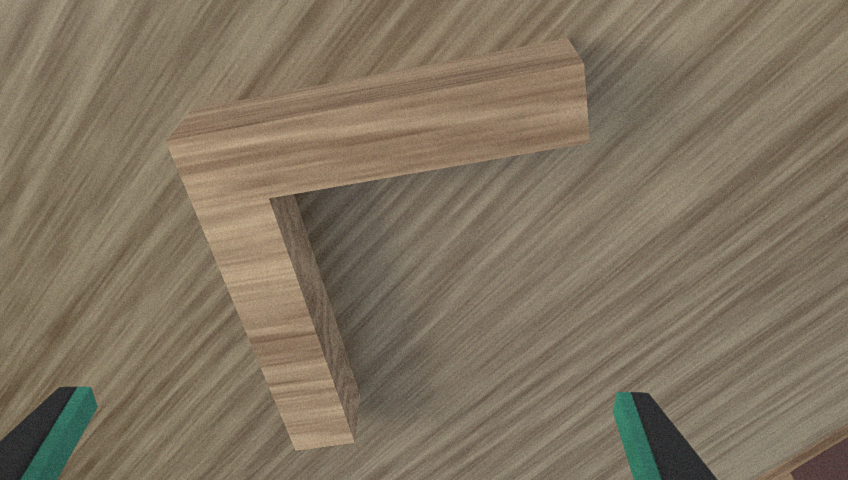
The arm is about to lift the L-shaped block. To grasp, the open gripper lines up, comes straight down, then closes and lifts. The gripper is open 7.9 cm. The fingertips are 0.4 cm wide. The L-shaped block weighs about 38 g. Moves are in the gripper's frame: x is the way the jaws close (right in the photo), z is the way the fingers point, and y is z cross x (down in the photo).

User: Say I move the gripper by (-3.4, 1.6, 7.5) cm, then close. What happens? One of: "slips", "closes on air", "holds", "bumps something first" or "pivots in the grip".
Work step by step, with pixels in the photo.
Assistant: Open fingertips: (98, 231) and (405, 234)
Their height above the table: 1.1 cm
Way in: clear.
The fingers overlap it by 0.9 cm from their tips.
Width at the pads: 1.8 cm
Once gripped, the pads press on it about 10° from head-on.
Weight: about 38 g
Center of mass: (333, 224), 1.9 cm horizontally from the middle of where it's gripped
The pads can hold that.
Answer: holds

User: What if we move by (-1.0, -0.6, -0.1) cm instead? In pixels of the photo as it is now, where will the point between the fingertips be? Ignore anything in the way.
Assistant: (286, 372)

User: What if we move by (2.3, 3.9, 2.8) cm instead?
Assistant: (478, 436)

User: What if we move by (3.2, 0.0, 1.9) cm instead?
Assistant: (545, 323)
